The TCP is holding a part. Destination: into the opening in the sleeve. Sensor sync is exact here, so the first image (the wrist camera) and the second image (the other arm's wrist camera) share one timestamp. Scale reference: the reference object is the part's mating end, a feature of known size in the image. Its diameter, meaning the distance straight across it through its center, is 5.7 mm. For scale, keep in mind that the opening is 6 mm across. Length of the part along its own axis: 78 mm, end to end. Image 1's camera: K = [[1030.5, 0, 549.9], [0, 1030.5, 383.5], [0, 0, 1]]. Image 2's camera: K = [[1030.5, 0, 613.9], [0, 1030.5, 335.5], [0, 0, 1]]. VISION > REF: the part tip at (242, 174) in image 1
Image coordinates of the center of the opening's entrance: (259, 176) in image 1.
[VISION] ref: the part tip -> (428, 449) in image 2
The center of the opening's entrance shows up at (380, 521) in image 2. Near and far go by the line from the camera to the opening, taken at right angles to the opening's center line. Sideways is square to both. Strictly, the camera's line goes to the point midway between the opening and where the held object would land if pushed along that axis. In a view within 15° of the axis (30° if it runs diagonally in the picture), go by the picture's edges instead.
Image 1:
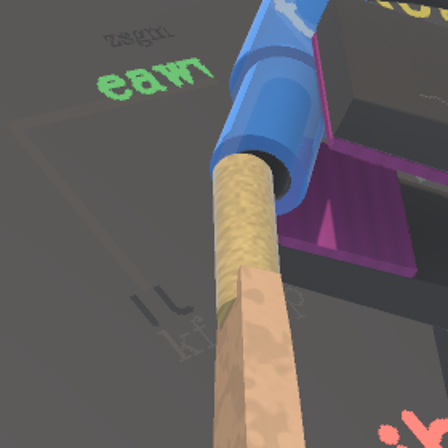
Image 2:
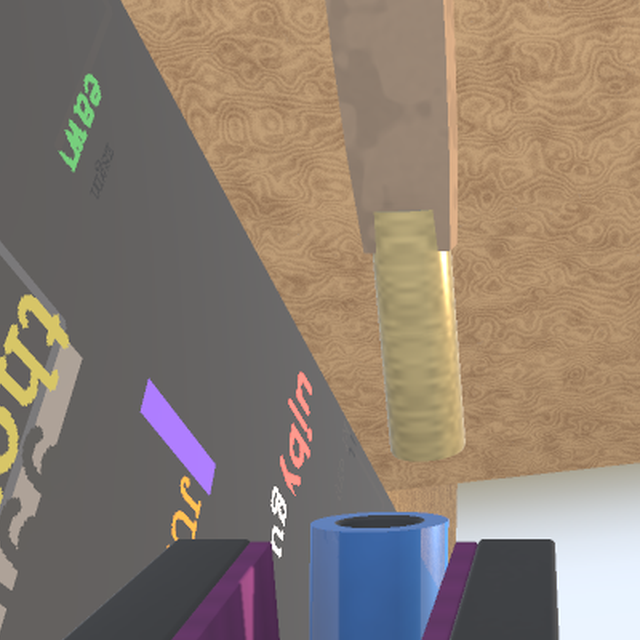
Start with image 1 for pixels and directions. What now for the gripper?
Swing the part's rear end 15° left and 3° towards the camera, pivoting on its tip. Shift the part 1.5 mm right and 3.4 mm away from the camera. Then slide it straight in.
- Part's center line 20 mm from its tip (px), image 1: (251, 329)
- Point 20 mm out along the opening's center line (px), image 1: (216, 300)
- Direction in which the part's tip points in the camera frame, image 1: [-0.21, -0.80, 0.57]
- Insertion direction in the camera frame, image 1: [-0.01, -0.70, 0.71]
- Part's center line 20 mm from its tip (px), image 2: (406, 187)
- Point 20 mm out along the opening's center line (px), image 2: (381, 254)
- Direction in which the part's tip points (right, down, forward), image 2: [0.04, 0.97, 0.23]
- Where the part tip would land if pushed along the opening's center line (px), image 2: (428, 517)
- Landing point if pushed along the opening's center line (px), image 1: (253, 145)
